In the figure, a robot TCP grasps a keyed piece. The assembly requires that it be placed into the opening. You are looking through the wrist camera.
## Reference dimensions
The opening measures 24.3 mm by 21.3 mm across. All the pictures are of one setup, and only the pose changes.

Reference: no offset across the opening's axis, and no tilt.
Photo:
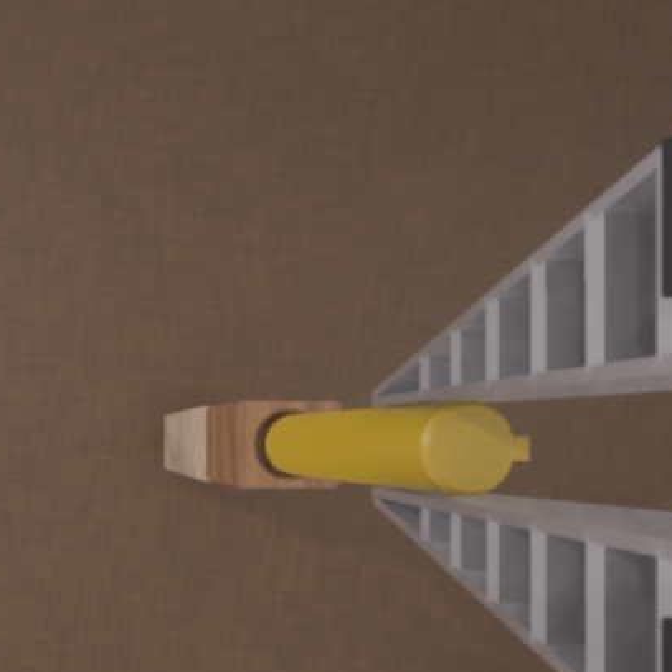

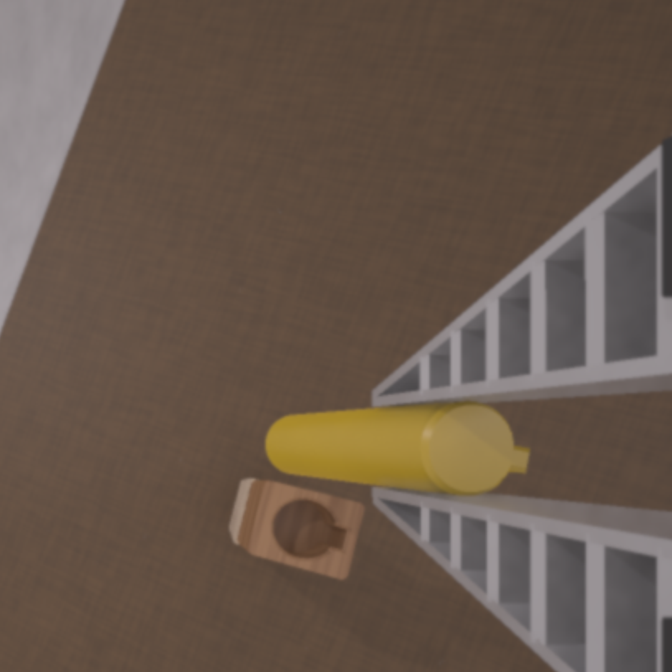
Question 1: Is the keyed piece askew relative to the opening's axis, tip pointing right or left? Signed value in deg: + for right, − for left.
-15
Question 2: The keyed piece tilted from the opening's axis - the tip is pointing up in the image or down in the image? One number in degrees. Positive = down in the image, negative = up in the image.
-4
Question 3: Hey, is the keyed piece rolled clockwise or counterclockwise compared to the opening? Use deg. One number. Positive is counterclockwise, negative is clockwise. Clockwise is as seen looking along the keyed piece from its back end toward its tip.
+3
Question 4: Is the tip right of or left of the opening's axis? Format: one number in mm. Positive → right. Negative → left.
-9.6
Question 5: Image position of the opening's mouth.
(305, 529)

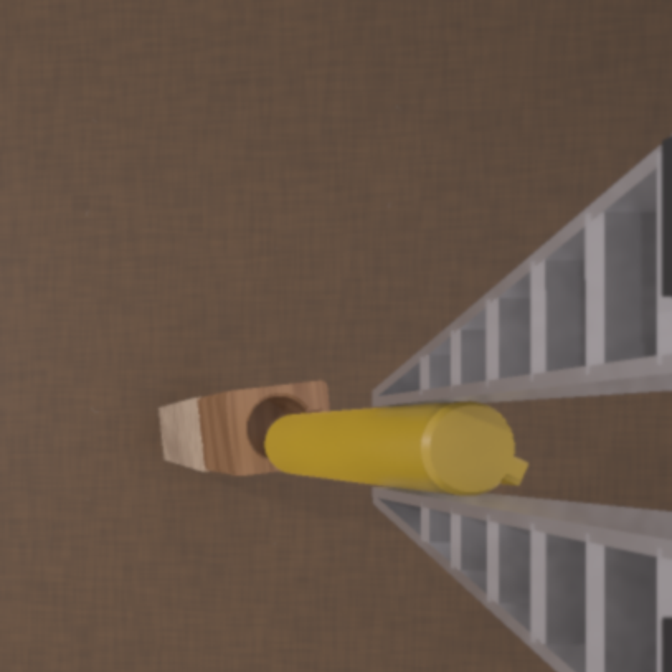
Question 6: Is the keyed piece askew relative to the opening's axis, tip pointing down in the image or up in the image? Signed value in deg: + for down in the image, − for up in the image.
0
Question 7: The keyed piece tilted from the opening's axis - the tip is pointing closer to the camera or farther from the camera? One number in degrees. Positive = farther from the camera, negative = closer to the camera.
0
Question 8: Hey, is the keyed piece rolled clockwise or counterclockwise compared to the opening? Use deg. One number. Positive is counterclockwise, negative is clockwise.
-31
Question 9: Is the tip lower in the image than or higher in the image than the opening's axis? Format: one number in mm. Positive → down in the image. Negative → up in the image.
+5.2
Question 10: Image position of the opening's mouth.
(280, 428)
